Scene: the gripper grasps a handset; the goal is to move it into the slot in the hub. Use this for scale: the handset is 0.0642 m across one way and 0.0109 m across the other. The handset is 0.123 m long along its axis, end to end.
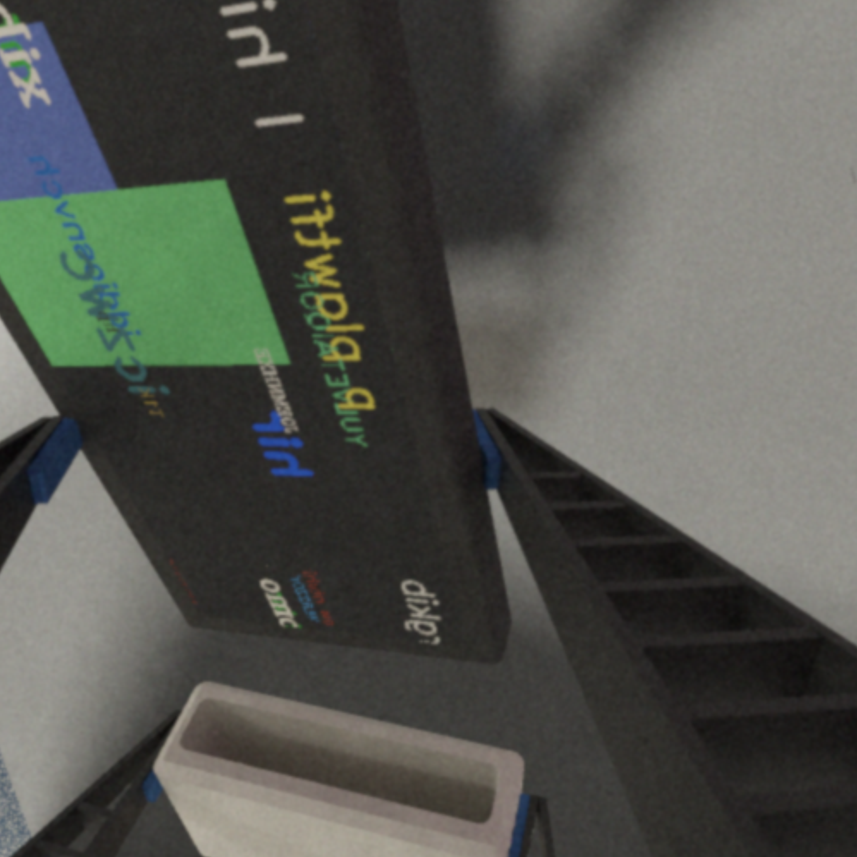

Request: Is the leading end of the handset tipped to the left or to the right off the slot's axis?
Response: right

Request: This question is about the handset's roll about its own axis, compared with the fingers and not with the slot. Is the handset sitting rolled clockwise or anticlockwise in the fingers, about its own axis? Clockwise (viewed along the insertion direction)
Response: clockwise

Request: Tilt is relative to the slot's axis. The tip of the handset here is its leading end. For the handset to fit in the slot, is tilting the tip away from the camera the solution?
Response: Yes

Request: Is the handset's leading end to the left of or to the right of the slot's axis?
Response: right

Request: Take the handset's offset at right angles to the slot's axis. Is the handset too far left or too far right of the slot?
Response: right

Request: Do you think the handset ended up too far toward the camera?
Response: No

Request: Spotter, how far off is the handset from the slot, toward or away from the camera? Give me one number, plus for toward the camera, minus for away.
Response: -12 mm

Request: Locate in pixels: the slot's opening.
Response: [335, 756]

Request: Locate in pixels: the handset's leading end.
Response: [342, 623]

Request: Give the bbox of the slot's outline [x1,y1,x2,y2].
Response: [175, 696, 501, 826]

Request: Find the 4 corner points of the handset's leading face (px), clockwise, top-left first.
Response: [212, 589], [509, 620], [498, 664], [191, 626]

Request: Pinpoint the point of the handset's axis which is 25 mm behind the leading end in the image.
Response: [305, 532]

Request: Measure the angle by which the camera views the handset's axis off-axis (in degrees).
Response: 41.6

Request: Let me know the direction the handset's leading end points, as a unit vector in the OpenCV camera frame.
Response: [0.19, 0.73, 0.65]

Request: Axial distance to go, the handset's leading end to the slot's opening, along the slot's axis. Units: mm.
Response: 27 mm

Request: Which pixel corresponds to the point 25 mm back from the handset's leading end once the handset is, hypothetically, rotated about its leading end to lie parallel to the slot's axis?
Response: [326, 533]

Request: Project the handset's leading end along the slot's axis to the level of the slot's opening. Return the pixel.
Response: [356, 699]
